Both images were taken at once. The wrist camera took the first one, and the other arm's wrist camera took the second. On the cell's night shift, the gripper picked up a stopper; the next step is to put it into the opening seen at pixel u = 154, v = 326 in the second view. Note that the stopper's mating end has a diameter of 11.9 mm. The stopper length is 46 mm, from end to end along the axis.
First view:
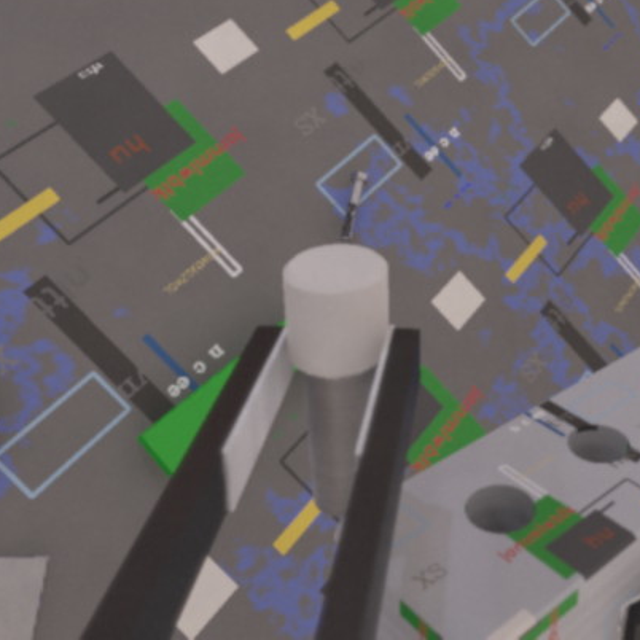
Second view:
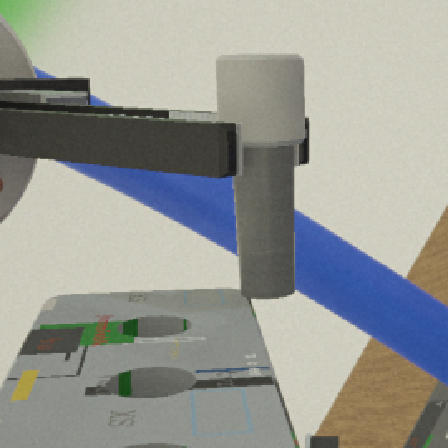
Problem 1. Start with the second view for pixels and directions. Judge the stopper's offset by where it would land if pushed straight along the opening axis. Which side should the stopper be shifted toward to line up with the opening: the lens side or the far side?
the lens side
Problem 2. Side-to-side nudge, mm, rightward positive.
-20.8 mm
